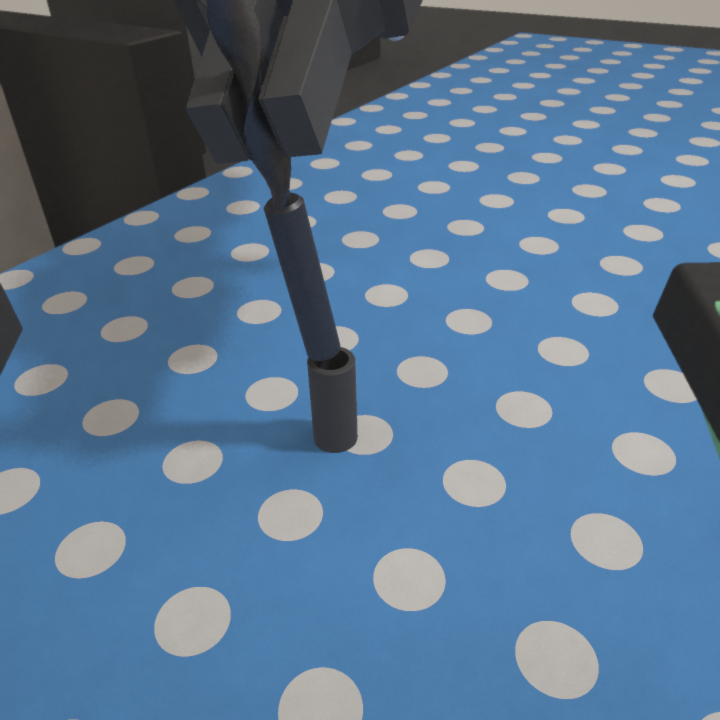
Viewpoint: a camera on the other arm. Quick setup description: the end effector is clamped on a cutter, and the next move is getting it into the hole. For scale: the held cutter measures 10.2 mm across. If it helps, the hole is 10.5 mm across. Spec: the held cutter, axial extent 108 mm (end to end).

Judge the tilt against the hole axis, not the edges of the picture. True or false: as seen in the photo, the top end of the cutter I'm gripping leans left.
True
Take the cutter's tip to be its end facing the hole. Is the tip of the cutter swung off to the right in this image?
Yes.
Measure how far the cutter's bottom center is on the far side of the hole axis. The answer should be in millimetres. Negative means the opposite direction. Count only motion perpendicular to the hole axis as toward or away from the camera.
1
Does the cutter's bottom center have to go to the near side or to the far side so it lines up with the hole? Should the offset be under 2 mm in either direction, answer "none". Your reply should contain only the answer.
none
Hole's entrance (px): (331, 359)
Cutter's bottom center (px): (324, 352)
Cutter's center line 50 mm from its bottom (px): (281, 195)
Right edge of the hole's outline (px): (348, 358)
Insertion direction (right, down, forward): [0.03, 0.80, 0.60]
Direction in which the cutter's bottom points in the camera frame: [0.18, 0.76, 0.63]
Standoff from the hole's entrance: 2 mm
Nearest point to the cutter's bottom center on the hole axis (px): (330, 352)
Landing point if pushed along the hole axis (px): (324, 358)
